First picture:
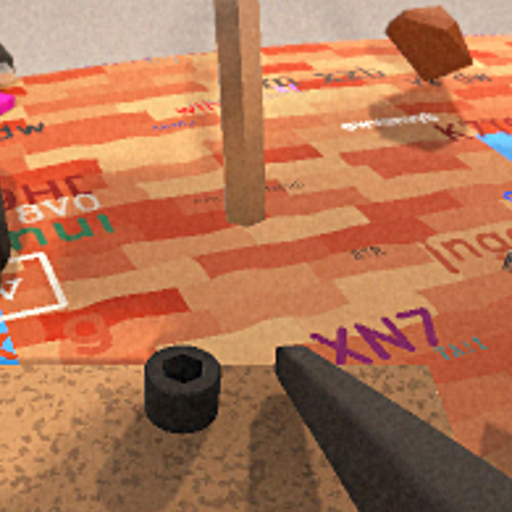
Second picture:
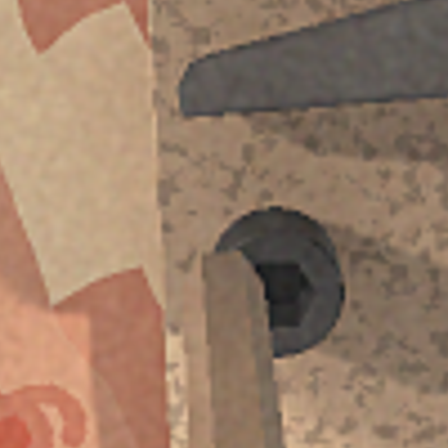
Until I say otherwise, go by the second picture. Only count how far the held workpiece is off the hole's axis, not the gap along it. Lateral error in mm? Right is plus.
-5.2 mm

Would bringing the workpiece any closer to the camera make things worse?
Yes

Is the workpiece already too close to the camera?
Yes

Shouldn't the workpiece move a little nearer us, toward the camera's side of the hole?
No

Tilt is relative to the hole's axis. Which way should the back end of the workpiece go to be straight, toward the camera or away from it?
Toward the camera, by 5°.

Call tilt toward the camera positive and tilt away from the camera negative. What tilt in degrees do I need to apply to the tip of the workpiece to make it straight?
-5°

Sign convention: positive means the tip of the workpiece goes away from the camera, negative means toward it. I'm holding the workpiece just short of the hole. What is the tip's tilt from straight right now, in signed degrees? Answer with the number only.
-5
